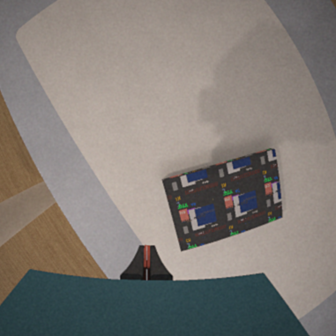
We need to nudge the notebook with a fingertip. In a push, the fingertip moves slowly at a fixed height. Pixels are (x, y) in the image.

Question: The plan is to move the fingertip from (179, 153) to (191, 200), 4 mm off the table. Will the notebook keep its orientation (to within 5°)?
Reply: No
